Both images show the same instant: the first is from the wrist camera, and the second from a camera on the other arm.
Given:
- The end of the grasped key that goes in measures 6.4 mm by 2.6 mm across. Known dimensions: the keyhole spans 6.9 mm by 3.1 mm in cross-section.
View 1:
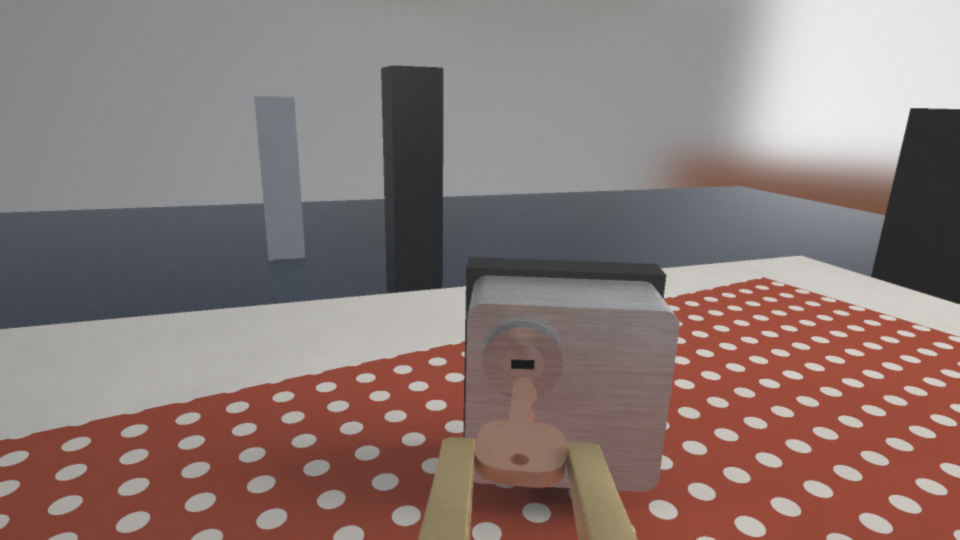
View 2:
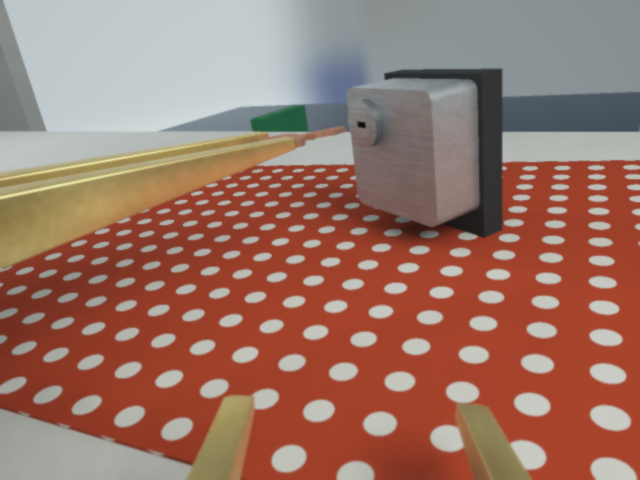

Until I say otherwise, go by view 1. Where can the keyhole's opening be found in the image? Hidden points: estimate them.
(522, 364)

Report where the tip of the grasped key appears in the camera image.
(525, 381)

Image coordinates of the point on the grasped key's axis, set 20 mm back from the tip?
(522, 418)

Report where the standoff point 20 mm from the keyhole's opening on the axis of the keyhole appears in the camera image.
(524, 399)

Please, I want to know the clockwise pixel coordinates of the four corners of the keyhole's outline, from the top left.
(511, 359), (534, 360), (534, 369), (510, 368)

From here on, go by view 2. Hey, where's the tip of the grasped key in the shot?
(344, 129)

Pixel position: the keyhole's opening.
(361, 124)

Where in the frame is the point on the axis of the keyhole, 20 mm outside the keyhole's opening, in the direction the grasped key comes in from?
(327, 133)

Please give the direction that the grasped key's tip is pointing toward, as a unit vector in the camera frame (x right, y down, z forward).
[0.87, -0.27, 0.41]

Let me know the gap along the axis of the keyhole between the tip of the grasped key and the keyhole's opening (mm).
10.6

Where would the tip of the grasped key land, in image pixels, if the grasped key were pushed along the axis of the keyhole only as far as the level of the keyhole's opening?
(362, 124)

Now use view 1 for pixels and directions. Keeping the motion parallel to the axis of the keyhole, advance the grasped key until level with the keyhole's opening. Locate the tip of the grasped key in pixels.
(524, 364)

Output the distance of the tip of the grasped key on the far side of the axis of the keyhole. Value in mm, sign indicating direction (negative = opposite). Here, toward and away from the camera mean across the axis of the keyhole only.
-0.1

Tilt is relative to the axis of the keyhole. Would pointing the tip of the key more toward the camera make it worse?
No

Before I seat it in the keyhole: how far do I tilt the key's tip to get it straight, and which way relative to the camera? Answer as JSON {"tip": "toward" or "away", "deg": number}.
{"tip": "toward", "deg": 2}

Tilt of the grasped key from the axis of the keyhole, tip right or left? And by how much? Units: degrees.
3 degrees right

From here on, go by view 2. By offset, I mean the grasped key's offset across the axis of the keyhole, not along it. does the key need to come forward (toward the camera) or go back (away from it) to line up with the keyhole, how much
back, 0.6 mm

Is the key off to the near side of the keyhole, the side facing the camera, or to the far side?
near
